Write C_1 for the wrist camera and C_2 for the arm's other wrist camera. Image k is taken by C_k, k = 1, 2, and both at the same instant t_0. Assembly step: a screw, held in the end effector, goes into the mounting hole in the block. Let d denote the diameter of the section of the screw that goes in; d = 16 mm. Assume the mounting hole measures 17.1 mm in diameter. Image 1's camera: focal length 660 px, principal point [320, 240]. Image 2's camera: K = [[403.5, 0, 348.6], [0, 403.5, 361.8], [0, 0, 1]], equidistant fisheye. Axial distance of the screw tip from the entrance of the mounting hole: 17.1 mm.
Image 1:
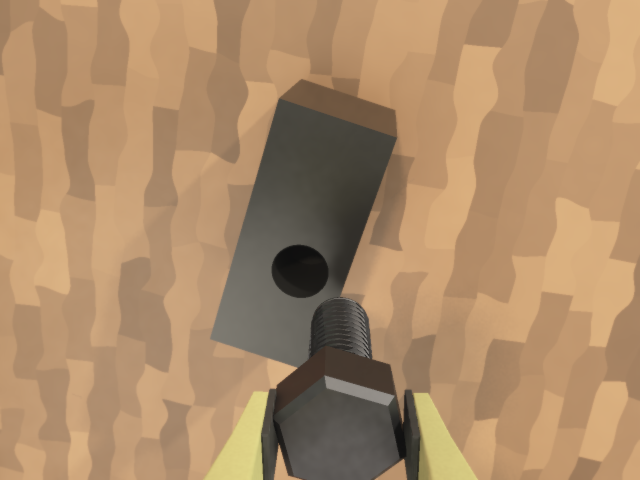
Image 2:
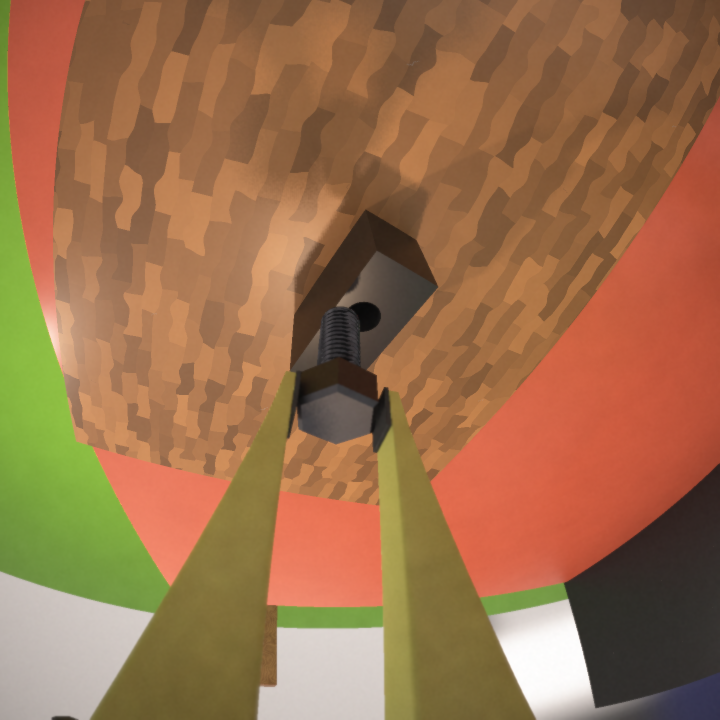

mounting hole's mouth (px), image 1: [299, 271]
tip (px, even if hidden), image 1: [340, 321]
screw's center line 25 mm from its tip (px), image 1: [340, 369]
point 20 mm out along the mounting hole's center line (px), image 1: [290, 300]
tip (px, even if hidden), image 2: [340, 321]
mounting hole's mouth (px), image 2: [362, 317]
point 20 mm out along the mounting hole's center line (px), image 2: [366, 344]
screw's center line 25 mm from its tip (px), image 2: [338, 361]
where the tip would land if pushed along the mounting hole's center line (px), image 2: [338, 298]
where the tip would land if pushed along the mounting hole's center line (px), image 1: [343, 296]
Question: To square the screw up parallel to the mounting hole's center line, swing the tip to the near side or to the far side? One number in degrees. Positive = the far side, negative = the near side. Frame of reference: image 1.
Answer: -1.0
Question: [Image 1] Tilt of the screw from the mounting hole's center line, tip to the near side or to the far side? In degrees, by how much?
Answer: 1.0° to the far side
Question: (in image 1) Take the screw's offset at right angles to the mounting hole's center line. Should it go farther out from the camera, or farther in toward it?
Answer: Farther in toward the camera, 4.4 mm.
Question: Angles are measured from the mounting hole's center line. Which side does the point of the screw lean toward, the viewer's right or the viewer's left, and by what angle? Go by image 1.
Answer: The viewer's left, 3.7°
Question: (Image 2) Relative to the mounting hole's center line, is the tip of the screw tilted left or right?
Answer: right
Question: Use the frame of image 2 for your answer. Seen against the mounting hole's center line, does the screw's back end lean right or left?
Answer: left
